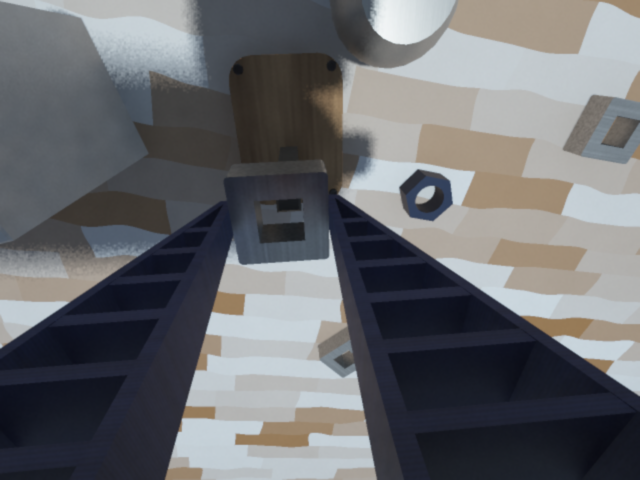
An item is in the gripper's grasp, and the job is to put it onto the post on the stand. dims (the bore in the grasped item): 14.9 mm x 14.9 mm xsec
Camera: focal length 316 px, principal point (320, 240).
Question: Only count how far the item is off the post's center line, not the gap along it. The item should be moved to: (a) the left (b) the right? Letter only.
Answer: b

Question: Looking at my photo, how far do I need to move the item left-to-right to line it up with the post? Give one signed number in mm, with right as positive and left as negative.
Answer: +2.3 mm

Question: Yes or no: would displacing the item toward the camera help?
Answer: Yes

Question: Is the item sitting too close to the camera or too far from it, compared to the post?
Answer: Too far

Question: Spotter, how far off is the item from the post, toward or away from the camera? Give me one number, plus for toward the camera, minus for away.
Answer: -0.9 mm
